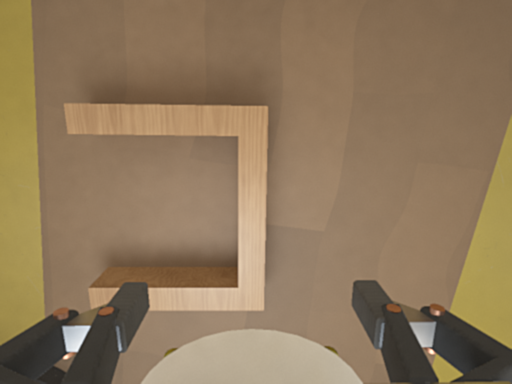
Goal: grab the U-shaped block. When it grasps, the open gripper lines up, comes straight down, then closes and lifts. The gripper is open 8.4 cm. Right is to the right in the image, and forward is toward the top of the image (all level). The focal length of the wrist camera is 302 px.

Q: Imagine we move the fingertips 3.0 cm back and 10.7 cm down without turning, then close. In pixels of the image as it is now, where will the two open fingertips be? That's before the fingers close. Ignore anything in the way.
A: (197, 250) and (304, 250)

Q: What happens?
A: It's held firmly, and lifts cleanly.

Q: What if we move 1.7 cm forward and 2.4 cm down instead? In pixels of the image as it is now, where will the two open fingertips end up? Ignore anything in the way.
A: (162, 235) and (338, 234)

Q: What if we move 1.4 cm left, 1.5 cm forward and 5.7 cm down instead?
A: (155, 216) and (298, 215)

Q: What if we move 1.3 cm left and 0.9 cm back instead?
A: (120, 315) and (319, 313)

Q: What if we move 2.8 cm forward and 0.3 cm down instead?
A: (146, 228) and (354, 227)
